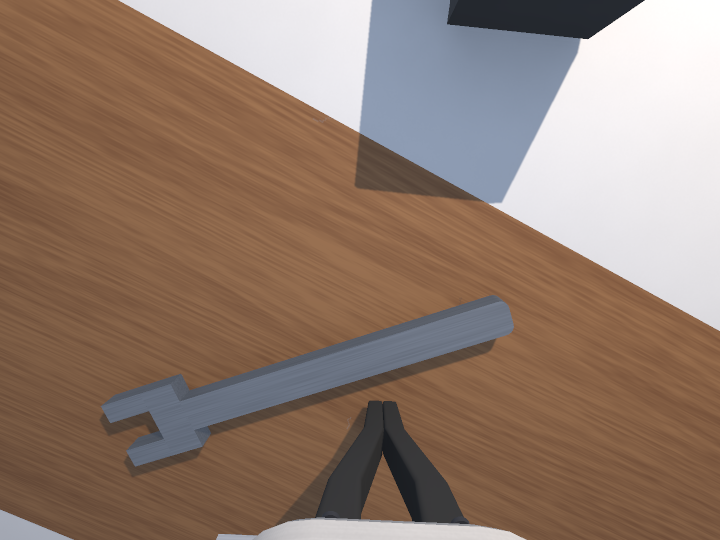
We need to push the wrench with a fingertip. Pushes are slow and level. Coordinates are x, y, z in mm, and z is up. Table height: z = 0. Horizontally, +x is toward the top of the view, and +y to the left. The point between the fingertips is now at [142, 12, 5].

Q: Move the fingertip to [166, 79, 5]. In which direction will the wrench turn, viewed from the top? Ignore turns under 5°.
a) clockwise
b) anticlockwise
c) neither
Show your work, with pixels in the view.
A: The push goes from [381, 414] to [238, 367].
In the view, it goes mostly left.
The center of mass is at [287, 380].
The push's line passes through the center of mass.
Pushing left, through the center of mass, slides it with almost no turn.
Answer: c

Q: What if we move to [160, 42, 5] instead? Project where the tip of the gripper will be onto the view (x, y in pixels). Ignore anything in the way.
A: [318, 378]

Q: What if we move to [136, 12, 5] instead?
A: [381, 426]

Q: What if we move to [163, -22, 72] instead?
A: [517, 502]
